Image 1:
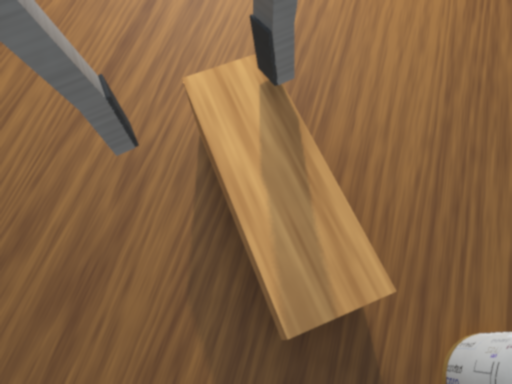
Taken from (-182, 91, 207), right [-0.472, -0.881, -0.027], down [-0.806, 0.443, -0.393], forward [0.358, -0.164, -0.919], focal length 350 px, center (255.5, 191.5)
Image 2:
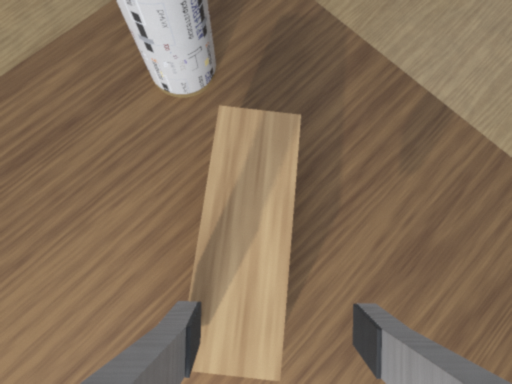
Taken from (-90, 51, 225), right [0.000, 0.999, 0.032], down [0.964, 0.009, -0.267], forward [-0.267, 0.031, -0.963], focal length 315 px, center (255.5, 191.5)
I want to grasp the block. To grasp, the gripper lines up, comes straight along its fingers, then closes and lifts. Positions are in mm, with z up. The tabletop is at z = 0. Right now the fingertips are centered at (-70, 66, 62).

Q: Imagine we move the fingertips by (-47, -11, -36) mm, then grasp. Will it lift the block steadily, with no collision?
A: Yes.
